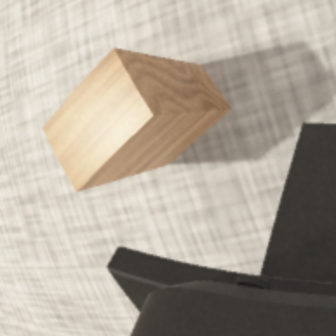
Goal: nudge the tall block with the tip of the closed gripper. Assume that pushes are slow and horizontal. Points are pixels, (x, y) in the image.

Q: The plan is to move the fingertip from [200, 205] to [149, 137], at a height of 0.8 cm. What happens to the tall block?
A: It slides, and turns clockwise by about 40° (seen from above).
